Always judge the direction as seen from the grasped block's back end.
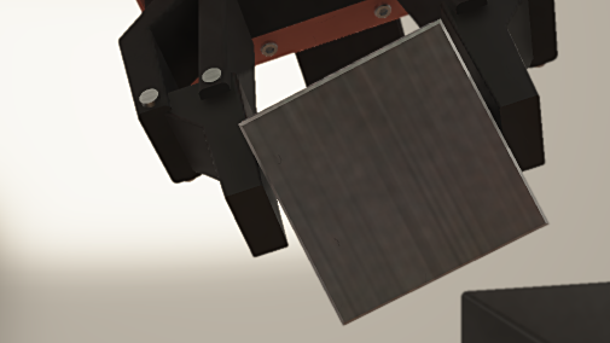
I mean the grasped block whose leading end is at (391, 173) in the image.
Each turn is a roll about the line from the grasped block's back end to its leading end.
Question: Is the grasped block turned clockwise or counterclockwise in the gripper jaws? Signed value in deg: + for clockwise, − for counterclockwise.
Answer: 9
